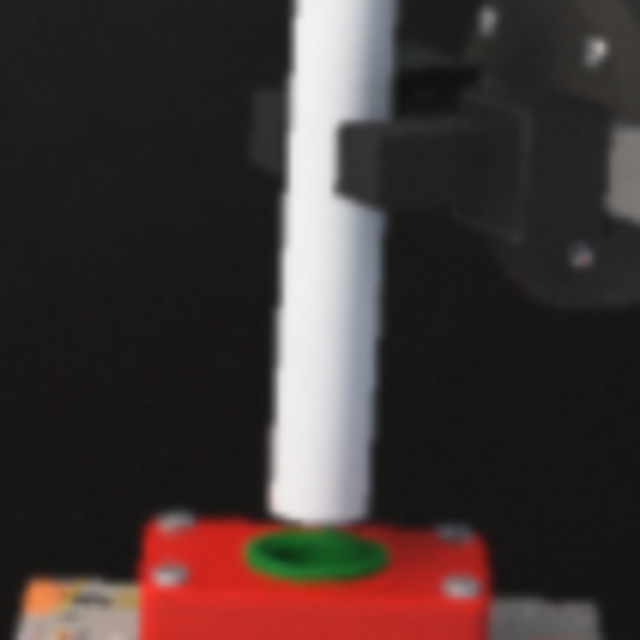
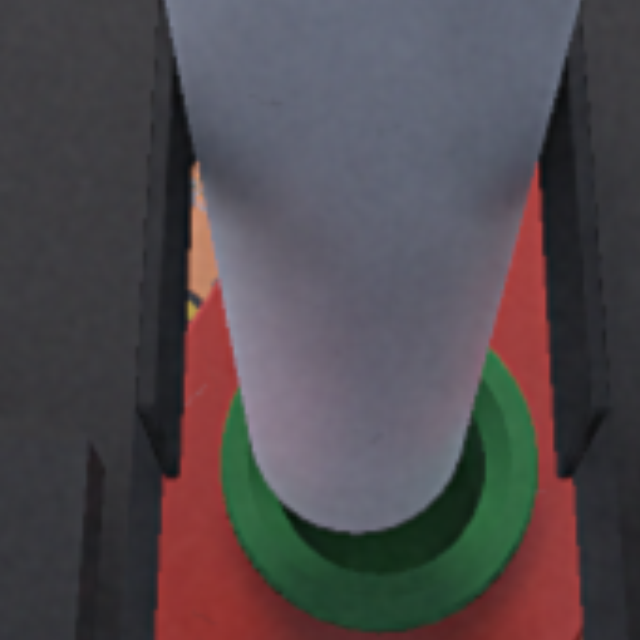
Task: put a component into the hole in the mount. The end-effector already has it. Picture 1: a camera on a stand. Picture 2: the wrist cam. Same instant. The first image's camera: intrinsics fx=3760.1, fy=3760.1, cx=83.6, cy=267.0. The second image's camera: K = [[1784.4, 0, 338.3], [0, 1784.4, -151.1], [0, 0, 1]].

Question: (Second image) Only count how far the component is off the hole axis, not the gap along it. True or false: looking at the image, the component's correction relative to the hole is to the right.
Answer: True
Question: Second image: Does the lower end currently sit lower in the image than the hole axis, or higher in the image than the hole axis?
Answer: higher
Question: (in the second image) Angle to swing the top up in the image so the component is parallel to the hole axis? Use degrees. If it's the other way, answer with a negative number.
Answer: 1
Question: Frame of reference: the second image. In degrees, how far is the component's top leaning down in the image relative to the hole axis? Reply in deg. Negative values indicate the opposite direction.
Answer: 1
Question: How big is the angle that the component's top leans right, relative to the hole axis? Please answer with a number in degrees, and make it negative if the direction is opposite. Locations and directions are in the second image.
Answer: 0
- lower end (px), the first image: (318, 508)
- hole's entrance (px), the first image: (316, 549)
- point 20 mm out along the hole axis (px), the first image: (320, 444)
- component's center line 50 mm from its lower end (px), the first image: (333, 240)
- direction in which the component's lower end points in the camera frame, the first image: [-0.04, 0.97, 0.23]
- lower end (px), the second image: (356, 418)
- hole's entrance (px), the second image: (379, 456)
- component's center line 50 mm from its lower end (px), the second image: (363, 205)
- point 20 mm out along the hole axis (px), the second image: (382, 391)
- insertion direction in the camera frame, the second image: [0.01, 0.53, 0.85]
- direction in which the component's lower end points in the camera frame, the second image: [0.00, 0.51, 0.86]
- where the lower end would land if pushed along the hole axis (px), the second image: (356, 444)
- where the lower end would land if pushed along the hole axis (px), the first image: (317, 553)
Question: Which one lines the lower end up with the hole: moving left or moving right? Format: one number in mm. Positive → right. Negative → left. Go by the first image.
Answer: -0.2
